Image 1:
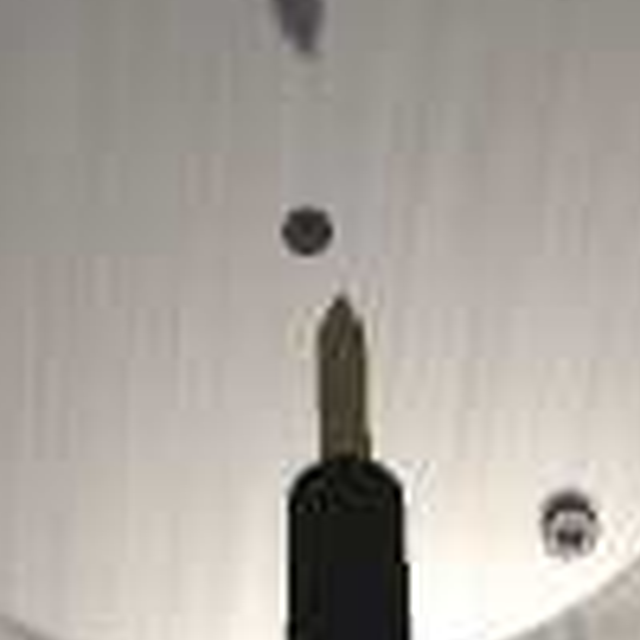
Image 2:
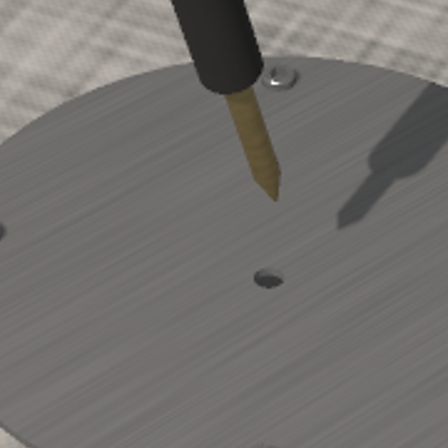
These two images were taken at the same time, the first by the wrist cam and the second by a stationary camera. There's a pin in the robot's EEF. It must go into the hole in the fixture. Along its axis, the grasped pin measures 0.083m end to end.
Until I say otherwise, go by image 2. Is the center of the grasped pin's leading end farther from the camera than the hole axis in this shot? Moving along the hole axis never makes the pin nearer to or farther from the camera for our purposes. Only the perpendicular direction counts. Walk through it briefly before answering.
Image 2: tip at (275, 199), hole at (268, 277)
Image 1: tip at (340, 295), hole at (307, 231)
Let g be the gap along the axis, d the offset away from image 2's camera, and s the offset to the right in image 2
s ≈ 1.6 mm
In image 2 it looks 12.1 mm out along the axis: 0.75 g + 0.66 d = 12.1
In image 1 it looks 5.5 mm out along the axis: 0.25 g - 0.65 d - 0.72 s = 5.5
Solving: g = 18.8 mm, d = -3.0 mm
Final answer: No
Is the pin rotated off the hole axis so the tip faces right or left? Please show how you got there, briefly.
Tip at (275, 199)
30 mm back along its center line: (232, 73)
If it were straight, that would be at (269, 40)
The difference has a component of 38.2 px left
At about 6.89 px/mm, that's 38.2 / 6.89 = 5.5 mm
Its rear end leans asin(5.5 / 30) = 11° that way, so its tip points right
Final answer: Right
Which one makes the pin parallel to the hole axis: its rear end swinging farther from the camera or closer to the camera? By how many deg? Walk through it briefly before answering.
If it were straight, the pin would be seen about 51° from end-on
It's seen about 39° from end-on
Its rear end leans 51 - 39 = 12° closer to the camera, so its tip points farther from the camera
Final answer: Farther, 12 degrees
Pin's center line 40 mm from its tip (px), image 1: (347, 571)
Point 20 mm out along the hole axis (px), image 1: (304, 287)
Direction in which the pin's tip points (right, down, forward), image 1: [-0.01, -0.71, 0.70]
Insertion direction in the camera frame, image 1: [0.00, -0.49, 0.87]
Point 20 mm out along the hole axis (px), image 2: (264, 181)
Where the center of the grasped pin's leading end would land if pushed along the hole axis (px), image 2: (279, 290)
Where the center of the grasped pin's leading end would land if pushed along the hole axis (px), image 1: (340, 242)
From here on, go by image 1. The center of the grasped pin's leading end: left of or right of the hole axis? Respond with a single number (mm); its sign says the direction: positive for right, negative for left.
3.3
